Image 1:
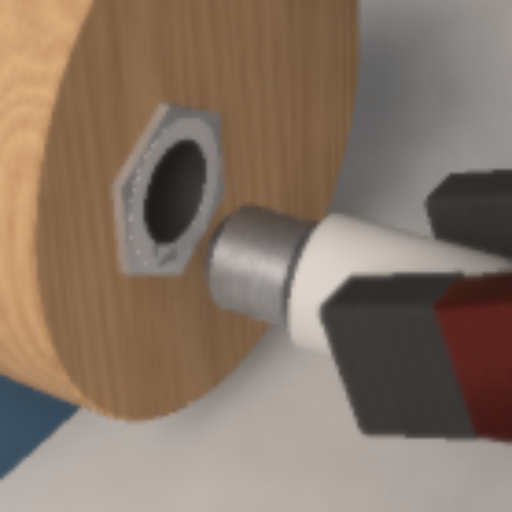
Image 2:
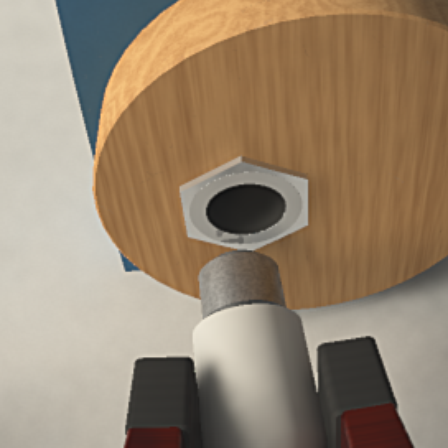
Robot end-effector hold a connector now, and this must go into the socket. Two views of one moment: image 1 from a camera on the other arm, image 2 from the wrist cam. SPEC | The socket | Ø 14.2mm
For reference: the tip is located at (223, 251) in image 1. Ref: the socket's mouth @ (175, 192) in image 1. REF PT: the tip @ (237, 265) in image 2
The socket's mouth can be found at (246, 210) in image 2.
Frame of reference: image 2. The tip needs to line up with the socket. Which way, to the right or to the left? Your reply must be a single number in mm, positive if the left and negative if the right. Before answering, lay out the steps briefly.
Tip at (237, 265), socket at (246, 210)
Gap along the axis ≈ 8.7 mm
Pushed straight in, it lands at (234, 228)
Its miss has a component of 13.3 px to the left
Scale that way ≈ 5.63 px/mm
Offset = 13.3 / 5.63 = 2.4 mm
Answer: -2.4

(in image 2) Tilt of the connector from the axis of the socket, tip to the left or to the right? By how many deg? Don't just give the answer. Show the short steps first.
Tip at (237, 265)
30 mm back along its center line: (261, 417)
If it were straight, that would be at (250, 418)
The difference has a component of 10.8 px to the right
At about 7.0 px/mm, that's 10.8 / 7.0 = 1.5 mm
Its back end leans asin(1.5 / 30) = 3° that way, so its tip points to the left
Answer: Left, 3 deg

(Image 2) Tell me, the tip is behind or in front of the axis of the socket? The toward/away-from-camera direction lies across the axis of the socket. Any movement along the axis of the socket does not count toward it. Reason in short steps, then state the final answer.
Image 2: tip at (237, 265), socket at (246, 210)
Image 1: tip at (223, 251), socket at (175, 192)
Let g be the gap along the axis, d the offset away from image 2's camera, and s the offset to the right in image 2
s ≈ -2.4 mm
In image 2 it looks 9.8 mm out along the axis: 0.76 g + 0.65 d + 0.01 s = 9.8
In image 1 it looks 5.4 mm across the axis (down is positive): 0.8 d - 0.6 s = 5.4
Solving: g = 8.7 mm, d = 5.0 mm
Answer: Behind
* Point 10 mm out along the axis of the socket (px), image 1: (240, 212)
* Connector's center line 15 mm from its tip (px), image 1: (329, 283)
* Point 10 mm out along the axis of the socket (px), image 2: (250, 253)
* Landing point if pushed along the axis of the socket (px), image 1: (167, 233)
